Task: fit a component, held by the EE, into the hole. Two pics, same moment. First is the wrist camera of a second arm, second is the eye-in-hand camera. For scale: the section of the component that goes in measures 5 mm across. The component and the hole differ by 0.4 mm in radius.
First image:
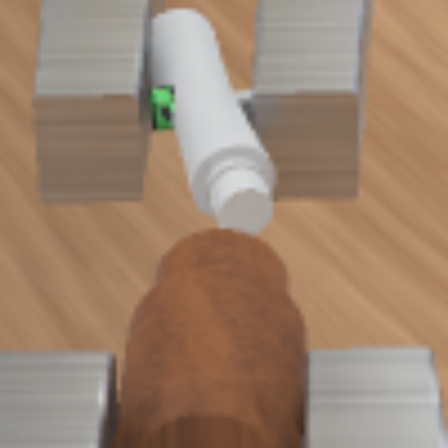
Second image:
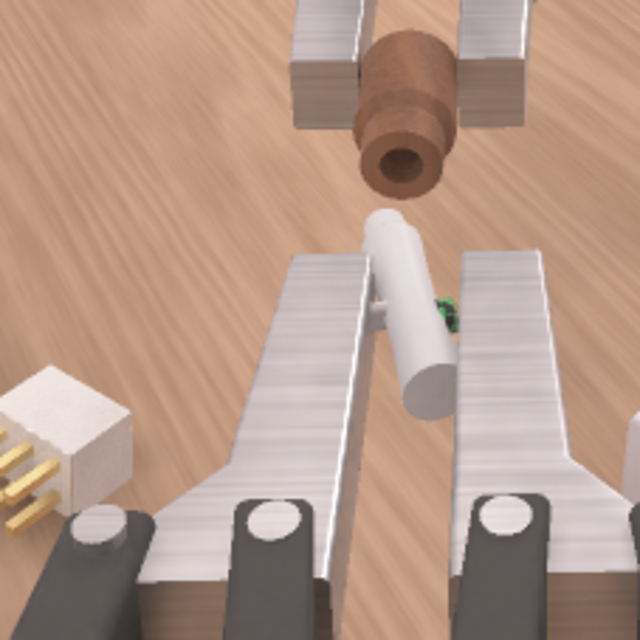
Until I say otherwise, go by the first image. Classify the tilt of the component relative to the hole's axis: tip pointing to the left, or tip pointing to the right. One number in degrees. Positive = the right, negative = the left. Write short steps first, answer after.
Tip at (246, 213)
30 mm back along its center line: (176, 44)
If it were straight, that would be at (256, 50)
The difference has a component of 79.8 px to the left
At about 10.38 px/mm, that's 79.8 / 10.38 = 7.7 mm
Its back end leans asin(7.7 / 30) = 15° that way, so its tip points to the right
=> 15

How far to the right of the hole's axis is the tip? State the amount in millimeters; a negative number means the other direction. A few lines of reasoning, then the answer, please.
Tip at (246, 213), hole at (222, 287)
Gap along the axis ≈ 11.6 mm
Pushed straight in, it lands at (241, 289)
Its miss has a component of 19.3 px to the right
Scale that way ≈ 12.44 px/mm
Offset = 19.3 / 12.44 = 1.6 mm
=> 1.6
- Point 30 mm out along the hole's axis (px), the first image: (236, 107)
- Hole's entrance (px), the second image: (401, 165)
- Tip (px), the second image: (383, 224)
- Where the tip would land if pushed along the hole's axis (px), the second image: (389, 167)
